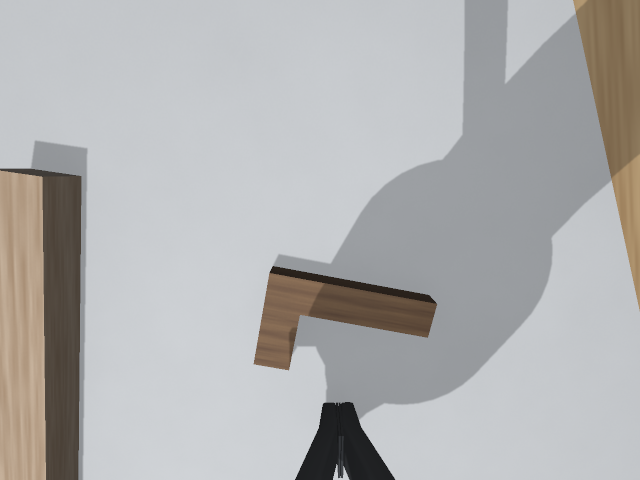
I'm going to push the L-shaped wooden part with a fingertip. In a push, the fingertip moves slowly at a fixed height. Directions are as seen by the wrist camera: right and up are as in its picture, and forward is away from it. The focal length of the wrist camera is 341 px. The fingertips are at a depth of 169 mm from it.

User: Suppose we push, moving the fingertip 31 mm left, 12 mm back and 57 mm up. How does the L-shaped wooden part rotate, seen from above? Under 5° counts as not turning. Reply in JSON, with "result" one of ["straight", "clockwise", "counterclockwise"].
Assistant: {"result": "clockwise"}

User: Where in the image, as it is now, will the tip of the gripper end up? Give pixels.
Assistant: (271, 311)

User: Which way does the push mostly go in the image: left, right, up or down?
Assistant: up

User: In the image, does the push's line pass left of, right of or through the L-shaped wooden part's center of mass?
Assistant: Left of it

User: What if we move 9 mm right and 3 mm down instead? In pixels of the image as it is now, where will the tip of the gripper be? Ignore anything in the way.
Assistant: (355, 427)

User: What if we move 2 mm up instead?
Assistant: (337, 416)

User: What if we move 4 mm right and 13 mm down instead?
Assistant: (346, 447)

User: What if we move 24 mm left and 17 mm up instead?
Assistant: (289, 386)
